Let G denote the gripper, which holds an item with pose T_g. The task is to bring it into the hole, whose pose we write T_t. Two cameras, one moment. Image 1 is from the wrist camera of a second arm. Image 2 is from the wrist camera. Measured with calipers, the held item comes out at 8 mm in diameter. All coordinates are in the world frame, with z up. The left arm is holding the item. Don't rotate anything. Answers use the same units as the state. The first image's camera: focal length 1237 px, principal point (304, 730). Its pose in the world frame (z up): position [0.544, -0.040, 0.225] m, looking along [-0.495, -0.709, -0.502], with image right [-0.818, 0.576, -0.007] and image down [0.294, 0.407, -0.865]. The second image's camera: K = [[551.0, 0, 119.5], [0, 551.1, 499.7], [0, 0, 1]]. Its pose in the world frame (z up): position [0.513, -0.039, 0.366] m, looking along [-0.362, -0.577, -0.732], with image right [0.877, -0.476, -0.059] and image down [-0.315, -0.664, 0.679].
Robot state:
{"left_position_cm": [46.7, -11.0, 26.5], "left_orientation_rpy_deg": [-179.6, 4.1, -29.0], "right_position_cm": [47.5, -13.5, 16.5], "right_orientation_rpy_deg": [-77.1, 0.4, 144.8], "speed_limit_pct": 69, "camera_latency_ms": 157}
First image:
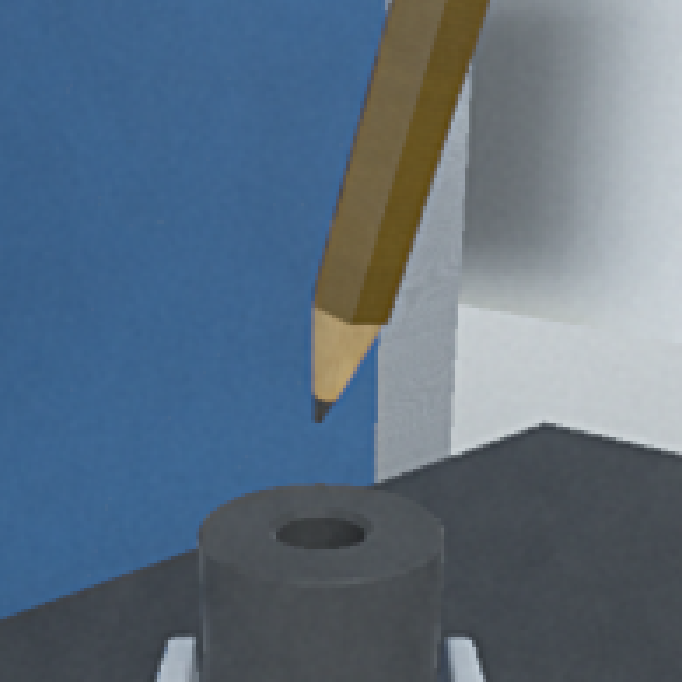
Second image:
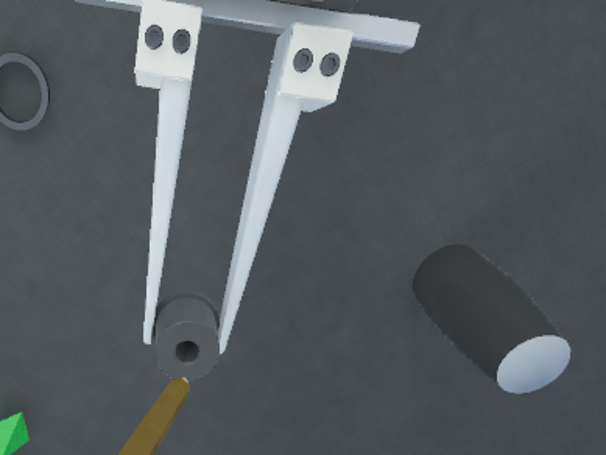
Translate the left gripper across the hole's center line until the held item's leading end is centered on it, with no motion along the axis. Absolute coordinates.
[47.0, -10.5, 26.5]
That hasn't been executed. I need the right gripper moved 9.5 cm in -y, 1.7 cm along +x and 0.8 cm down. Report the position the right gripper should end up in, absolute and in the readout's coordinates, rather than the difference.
[49.2, -23.0, 15.7]
